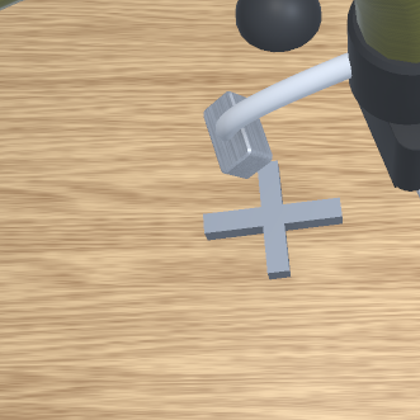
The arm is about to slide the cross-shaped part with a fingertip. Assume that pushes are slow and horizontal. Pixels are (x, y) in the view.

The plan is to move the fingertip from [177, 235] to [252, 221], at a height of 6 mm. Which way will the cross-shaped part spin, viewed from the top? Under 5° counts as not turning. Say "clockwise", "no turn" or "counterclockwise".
no turn
